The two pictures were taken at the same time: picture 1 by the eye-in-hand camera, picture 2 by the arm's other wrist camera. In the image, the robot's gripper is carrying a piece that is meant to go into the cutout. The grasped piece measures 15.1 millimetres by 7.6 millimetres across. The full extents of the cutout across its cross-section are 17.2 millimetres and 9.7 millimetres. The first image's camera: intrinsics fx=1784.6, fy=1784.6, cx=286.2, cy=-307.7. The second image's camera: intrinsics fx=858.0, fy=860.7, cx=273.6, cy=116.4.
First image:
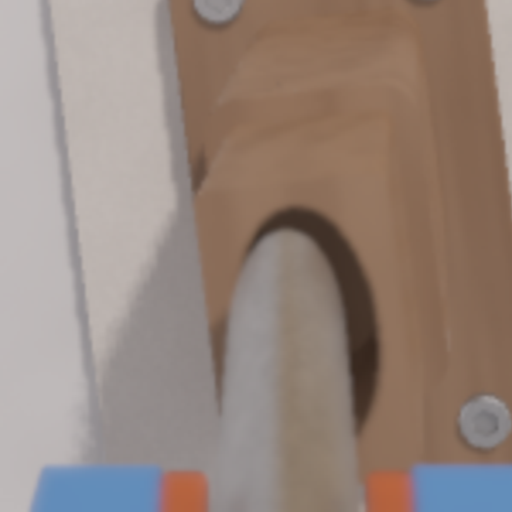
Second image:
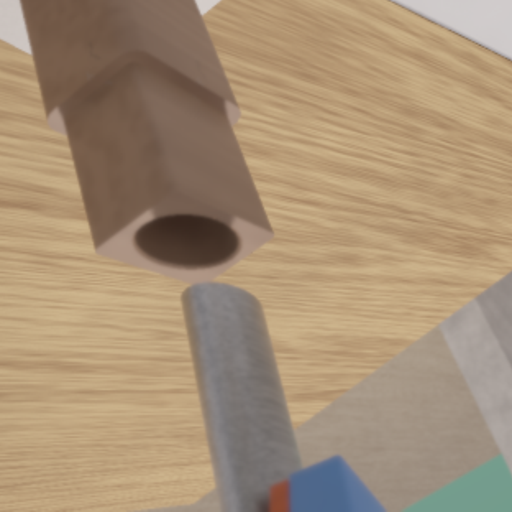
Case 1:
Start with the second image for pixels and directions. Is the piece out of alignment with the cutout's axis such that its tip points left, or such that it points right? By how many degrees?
Right, 6°
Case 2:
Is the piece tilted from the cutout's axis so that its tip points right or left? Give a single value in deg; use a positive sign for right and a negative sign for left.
6
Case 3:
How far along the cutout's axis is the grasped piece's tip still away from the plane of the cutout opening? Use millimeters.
8.6 mm
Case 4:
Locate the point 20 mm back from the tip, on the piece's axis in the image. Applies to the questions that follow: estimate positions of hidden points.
(260, 473)
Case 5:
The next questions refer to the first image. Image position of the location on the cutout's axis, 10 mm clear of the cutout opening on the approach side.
(295, 389)
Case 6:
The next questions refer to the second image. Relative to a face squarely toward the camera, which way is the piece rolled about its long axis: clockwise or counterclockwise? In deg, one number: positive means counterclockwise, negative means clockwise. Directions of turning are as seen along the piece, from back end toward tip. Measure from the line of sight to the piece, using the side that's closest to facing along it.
26
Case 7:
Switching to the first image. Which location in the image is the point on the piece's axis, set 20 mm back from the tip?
(286, 498)
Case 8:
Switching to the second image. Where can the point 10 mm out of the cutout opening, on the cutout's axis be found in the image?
(212, 313)
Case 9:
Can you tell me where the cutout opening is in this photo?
(189, 243)
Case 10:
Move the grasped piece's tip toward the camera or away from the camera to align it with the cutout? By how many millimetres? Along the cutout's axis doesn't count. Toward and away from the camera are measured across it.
Toward, 1.7 mm
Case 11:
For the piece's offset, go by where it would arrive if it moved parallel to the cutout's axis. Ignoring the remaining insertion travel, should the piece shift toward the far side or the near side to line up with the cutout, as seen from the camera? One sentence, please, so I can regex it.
It should shift toward the near side.
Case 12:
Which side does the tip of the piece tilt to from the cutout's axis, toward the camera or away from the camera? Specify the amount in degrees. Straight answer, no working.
Away, 1°
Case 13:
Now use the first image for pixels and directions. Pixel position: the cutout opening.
(307, 335)
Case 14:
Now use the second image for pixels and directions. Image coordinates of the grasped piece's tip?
(223, 305)
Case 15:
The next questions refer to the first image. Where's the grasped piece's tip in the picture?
(286, 346)
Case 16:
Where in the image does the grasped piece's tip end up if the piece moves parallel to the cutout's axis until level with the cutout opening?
(296, 302)
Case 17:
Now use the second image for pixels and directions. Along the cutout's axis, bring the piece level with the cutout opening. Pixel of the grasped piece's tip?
(203, 245)
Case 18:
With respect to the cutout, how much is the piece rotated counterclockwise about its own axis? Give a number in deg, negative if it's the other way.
-7
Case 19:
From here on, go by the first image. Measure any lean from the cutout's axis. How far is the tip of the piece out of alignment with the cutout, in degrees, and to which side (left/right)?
5 degrees, left
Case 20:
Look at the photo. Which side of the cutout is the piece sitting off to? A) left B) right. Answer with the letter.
A
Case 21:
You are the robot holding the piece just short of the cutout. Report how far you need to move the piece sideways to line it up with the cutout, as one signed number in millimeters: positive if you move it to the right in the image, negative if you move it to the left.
+1.2 mm
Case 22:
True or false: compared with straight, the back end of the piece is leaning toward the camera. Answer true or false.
false
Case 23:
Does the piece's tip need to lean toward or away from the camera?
It needs to lean away from the camera.
